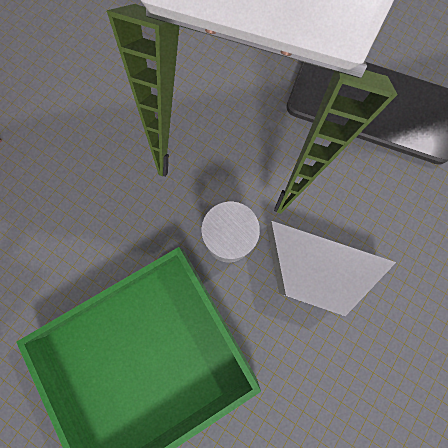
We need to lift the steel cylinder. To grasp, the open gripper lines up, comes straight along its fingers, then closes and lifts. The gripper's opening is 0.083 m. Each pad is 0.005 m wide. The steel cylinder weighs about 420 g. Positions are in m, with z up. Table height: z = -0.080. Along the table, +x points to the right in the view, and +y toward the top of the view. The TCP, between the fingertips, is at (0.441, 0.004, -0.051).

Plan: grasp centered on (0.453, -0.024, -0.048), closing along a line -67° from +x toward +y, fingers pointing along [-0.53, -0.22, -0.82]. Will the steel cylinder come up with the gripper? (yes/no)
yes
